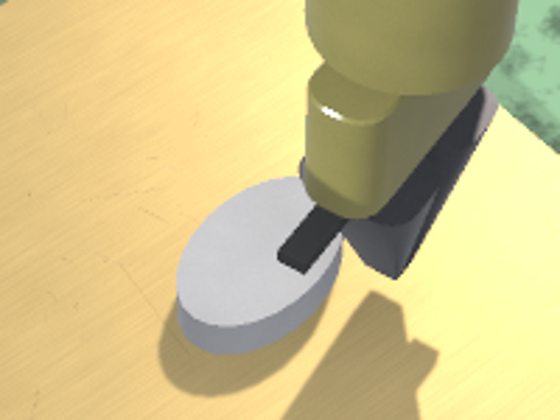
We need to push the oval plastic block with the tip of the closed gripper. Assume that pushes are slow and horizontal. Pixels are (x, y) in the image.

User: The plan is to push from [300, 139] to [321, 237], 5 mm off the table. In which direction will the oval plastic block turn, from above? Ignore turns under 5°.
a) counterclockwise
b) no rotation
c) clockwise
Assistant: c
